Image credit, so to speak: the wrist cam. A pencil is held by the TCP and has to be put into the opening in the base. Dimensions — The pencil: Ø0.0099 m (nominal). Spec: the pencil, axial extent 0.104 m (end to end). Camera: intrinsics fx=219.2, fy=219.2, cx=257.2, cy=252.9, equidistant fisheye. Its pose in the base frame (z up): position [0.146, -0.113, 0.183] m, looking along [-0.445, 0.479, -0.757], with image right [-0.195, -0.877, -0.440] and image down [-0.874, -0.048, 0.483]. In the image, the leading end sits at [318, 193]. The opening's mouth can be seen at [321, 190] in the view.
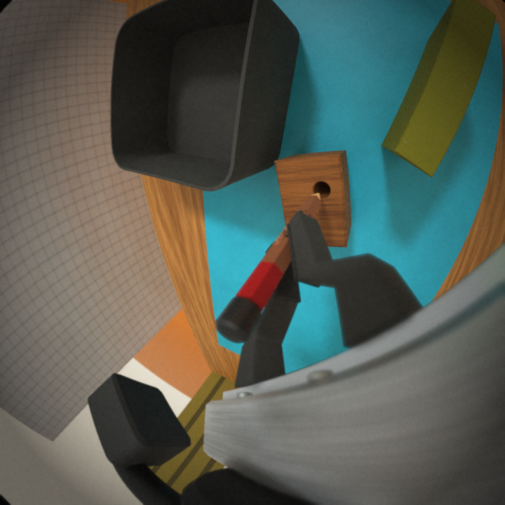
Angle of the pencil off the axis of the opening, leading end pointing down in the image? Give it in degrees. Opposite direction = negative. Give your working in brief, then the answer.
Leading end at [318, 193]
50 mm back along its center line: [294, 232]
If it were straight, that would be at [295, 223]
The difference has a component of 9.7 px down in the image
At about 2.14 px/mm, that's 9.7 / 2.14 = 4.5 mm
Its tail end leans asin(4.5 / 50) = 5° that way, so its leading end points up in the image
So: -5
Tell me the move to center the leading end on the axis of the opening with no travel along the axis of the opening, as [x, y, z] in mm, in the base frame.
[0.3, -0.6, 0.0]
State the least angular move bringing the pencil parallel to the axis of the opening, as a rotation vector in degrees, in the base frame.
[1, 5, 0]
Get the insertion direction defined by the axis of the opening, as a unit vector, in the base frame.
[0.00, 0.00, -1.00]
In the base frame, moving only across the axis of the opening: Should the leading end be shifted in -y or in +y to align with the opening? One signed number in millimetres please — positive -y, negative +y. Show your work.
Move right ≈ 0.5 mm, along [-0.22, -0.98, 0.00]
Move down in the image ≈ -0.5 mm, along [-0.98, 0.22, 0.00]
y: 0.5 × -0.98 + -0.5 × 0.22 = -0.6 mm
So: 0.6
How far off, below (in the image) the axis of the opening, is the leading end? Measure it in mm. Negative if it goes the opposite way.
0.5
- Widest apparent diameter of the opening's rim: 18 px
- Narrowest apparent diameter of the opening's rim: 16 px
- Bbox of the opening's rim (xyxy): [313, 181, 330, 198]
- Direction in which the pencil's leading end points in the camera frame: [0.43, -0.56, 0.71]
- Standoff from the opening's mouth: 6.2 mm
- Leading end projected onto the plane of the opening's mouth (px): [320, 191]
